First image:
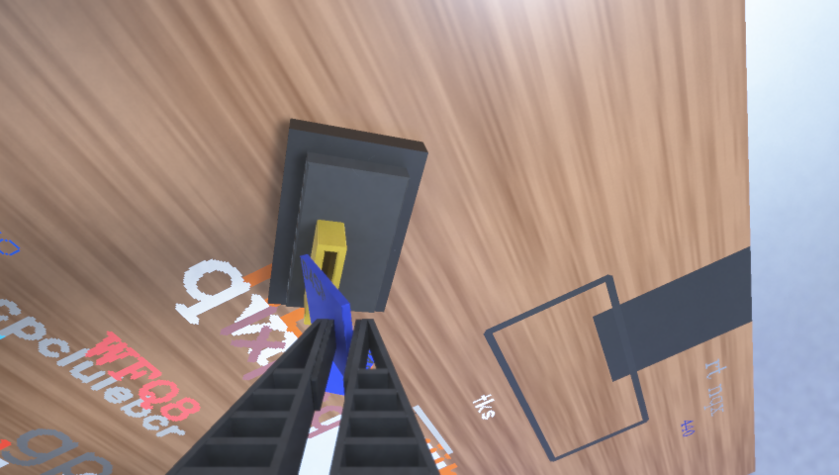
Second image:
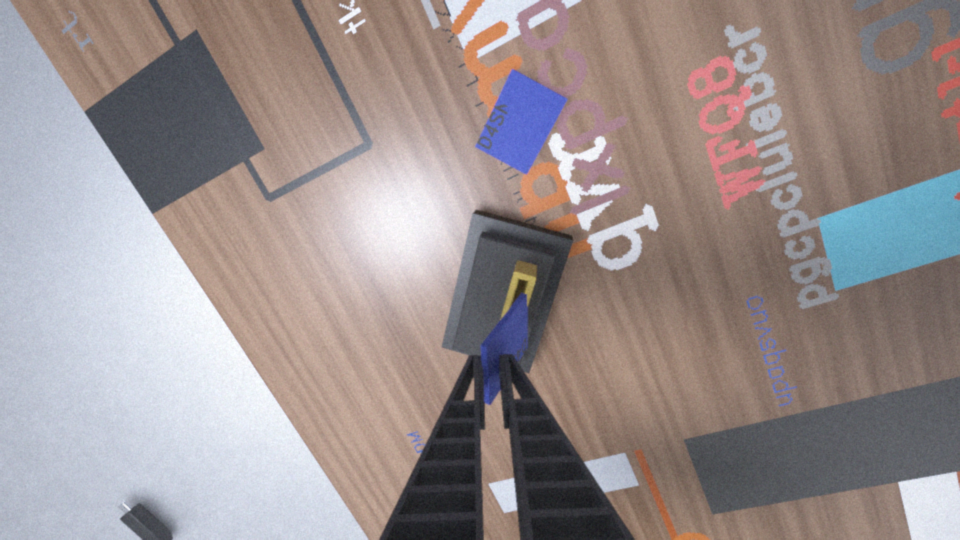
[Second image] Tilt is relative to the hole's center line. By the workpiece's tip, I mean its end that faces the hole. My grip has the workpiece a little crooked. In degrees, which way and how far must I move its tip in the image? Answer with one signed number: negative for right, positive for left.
17.4°
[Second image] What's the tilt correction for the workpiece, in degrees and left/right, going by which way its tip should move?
17.4° left
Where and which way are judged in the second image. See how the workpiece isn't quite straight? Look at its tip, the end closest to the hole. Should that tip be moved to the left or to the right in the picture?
Left
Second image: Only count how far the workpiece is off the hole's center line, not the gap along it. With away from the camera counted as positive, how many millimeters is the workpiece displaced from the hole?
1.5 mm
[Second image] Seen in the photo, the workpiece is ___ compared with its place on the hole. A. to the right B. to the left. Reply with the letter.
A
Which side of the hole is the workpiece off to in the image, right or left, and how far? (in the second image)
Right, 4.4 mm
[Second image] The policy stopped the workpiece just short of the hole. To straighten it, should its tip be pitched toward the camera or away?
Its tip should be pitched away from the camera.
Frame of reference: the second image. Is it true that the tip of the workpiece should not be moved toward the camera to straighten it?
Yes
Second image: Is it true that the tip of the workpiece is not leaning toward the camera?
No
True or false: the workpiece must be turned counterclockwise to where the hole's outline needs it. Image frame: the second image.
False
